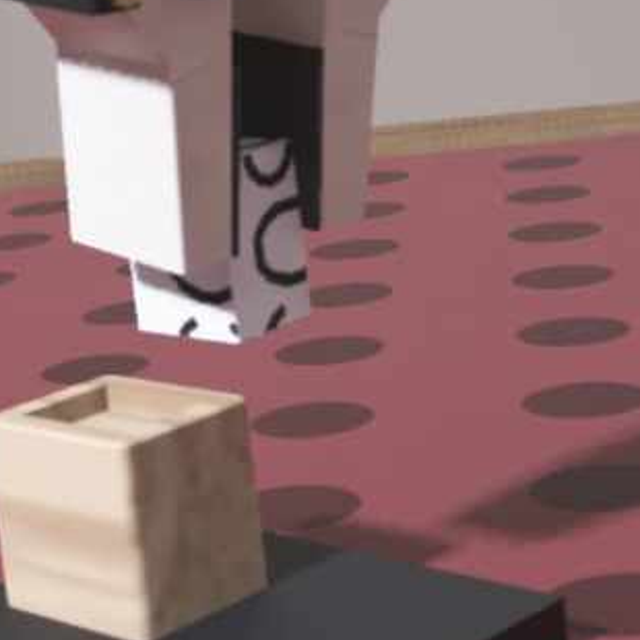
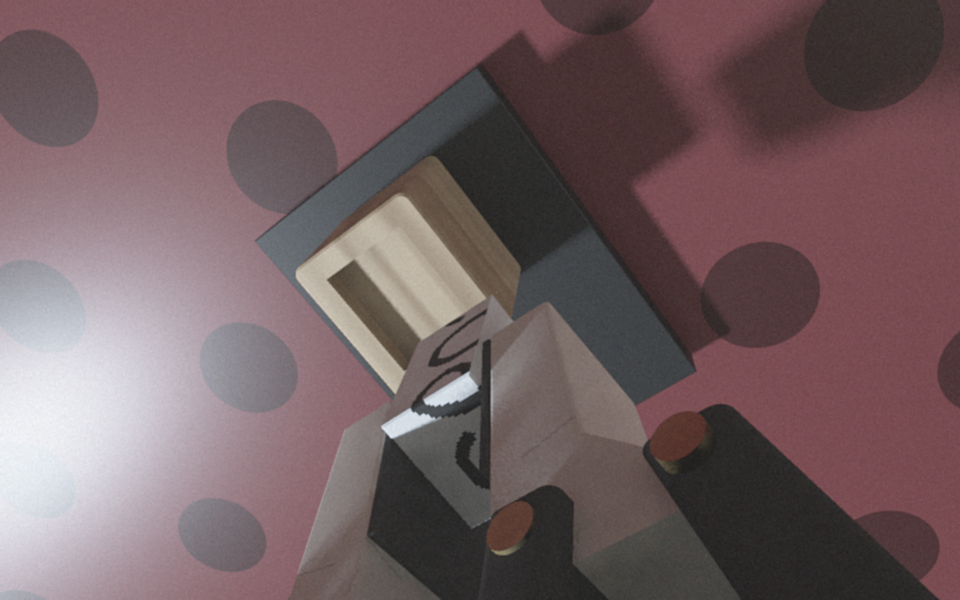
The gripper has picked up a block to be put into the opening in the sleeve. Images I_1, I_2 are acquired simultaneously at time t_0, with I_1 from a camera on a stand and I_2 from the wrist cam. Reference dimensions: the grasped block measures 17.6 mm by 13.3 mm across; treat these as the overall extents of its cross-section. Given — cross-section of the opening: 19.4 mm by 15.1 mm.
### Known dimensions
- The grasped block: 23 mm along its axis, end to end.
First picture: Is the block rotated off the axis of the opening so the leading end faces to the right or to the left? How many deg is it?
right, 0.7°
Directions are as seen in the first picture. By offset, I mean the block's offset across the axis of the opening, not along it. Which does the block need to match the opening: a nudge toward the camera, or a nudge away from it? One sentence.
It needs a nudge away from the camera.
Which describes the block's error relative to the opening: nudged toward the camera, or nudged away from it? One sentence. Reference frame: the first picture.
It's nudged toward the camera.
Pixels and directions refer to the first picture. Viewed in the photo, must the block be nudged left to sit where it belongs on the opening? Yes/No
Yes
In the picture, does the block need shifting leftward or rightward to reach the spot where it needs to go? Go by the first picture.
It needs shifting leftward.
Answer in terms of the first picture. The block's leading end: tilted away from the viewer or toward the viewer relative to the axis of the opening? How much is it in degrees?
away, 0.8°
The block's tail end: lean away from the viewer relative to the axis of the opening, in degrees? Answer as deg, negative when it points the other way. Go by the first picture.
-0.8
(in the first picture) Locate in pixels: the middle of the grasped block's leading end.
[225, 324]
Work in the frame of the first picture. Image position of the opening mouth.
[113, 407]
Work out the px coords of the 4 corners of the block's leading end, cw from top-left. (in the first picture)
[140, 331], [212, 305], [311, 316], [238, 344]
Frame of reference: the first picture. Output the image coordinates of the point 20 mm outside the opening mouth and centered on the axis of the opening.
[94, 257]
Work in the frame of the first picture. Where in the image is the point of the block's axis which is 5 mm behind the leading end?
[220, 286]
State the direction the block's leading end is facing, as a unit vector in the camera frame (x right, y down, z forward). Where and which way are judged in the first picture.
[0.13, 0.97, 0.21]
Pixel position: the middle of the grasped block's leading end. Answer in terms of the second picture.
[492, 364]
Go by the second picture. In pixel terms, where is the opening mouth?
[401, 301]
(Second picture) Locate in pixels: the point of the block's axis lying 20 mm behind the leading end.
[473, 442]
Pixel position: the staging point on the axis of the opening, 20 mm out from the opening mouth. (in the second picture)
[370, 360]
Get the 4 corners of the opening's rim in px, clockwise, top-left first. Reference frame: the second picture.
[326, 279], [399, 225], [477, 323], [404, 371]
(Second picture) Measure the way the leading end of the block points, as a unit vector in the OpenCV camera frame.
[0.13, -0.39, 0.91]
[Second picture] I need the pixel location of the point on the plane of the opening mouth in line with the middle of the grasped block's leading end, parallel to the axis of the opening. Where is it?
[498, 334]
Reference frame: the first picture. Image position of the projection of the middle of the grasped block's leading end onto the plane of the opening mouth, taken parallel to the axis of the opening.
[234, 400]
